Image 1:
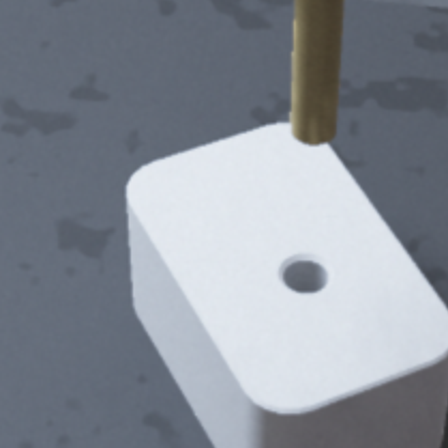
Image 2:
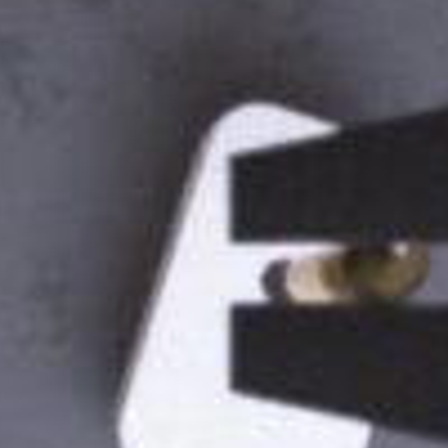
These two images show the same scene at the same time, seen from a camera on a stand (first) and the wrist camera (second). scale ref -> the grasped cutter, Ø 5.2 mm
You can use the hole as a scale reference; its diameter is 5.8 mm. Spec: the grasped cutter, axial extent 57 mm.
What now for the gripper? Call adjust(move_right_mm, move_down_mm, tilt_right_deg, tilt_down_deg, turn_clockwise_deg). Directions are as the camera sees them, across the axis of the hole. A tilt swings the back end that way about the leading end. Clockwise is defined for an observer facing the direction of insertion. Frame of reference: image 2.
adjust(0.1, 0.0, 0, 0, 0)
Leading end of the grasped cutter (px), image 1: (313, 133)
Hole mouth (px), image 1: (306, 273)
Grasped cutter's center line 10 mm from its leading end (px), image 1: (316, 65)
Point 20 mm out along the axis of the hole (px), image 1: (311, 154)
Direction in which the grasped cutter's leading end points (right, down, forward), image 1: [-0.05, 0.62, 0.78]
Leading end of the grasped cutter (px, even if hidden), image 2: (309, 278)
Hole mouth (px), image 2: (284, 280)
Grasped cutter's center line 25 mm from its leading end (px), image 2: (344, 275)
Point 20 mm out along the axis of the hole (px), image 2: (306, 278)
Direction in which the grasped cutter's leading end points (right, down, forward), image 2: [-0.16, 0.05, 0.99]
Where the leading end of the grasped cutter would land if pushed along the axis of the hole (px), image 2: (284, 280)
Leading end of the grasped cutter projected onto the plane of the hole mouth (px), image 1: (306, 273)
